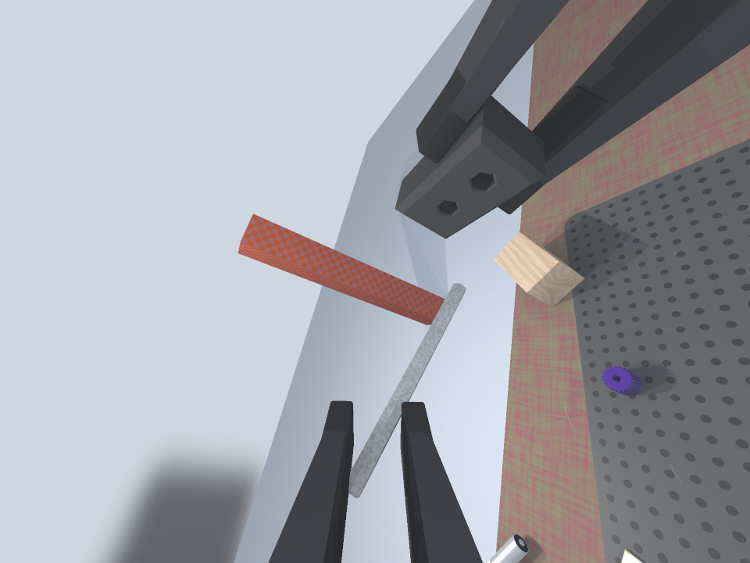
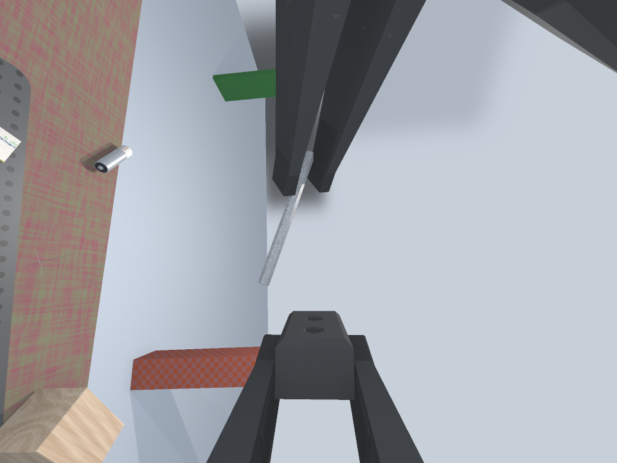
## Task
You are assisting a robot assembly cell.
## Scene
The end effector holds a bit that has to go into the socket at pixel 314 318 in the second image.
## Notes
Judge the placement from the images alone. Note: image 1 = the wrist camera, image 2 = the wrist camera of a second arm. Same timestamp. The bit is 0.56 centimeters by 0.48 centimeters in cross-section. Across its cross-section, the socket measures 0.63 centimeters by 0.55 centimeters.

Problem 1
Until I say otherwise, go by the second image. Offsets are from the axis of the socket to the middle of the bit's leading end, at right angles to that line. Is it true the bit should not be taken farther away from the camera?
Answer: Yes
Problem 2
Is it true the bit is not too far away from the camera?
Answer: No
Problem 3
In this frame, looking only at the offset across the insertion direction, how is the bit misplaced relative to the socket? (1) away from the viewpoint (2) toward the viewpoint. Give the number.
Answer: 1
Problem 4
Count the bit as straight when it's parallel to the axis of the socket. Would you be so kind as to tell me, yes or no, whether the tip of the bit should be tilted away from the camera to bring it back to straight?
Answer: Yes
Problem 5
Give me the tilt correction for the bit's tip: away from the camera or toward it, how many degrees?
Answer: Away from the camera, 4°
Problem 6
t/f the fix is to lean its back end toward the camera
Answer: true
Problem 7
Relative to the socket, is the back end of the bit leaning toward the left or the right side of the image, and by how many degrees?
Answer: Toward the right side, 19 degrees
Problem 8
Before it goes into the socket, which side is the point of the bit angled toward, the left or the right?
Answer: It's angled toward the left.
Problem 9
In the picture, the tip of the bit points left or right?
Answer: left
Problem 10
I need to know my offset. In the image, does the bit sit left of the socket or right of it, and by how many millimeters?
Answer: Left of it, 22 mm
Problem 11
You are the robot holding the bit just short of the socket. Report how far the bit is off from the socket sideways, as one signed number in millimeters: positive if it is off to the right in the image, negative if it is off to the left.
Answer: -22 mm
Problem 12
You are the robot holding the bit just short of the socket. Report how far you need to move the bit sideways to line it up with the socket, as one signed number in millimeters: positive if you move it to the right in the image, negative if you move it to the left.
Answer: +22 mm
